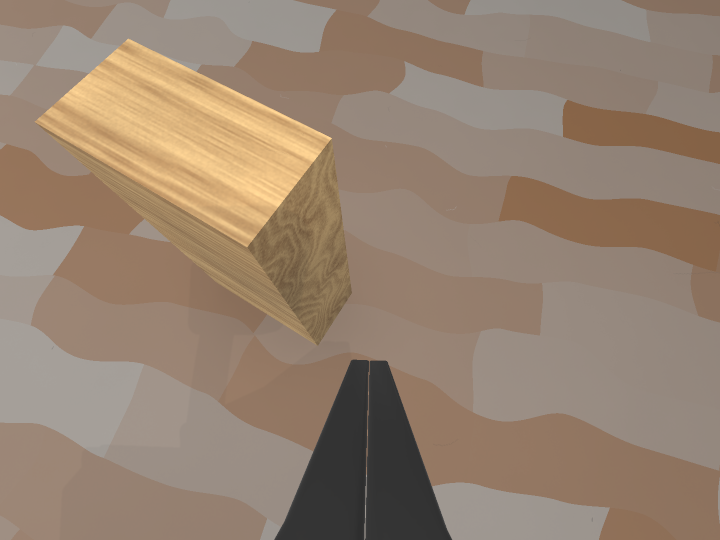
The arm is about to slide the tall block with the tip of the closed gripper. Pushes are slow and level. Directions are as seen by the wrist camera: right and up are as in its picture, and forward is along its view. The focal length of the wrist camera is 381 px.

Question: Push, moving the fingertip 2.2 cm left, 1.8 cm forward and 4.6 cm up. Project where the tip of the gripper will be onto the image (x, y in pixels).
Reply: (312, 244)

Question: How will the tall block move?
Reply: It slides, and turns counterclockwise by about 20° (seen from above).

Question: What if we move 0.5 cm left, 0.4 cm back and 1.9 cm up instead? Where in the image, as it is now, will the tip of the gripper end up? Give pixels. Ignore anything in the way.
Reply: (354, 319)

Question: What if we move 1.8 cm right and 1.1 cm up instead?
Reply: (419, 340)

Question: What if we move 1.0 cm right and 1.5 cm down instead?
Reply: (396, 414)

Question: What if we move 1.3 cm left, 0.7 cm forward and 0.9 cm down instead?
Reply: (332, 390)

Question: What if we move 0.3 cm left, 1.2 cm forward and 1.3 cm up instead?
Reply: (359, 330)

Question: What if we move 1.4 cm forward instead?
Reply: (368, 362)

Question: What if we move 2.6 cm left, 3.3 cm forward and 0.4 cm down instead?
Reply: (306, 361)
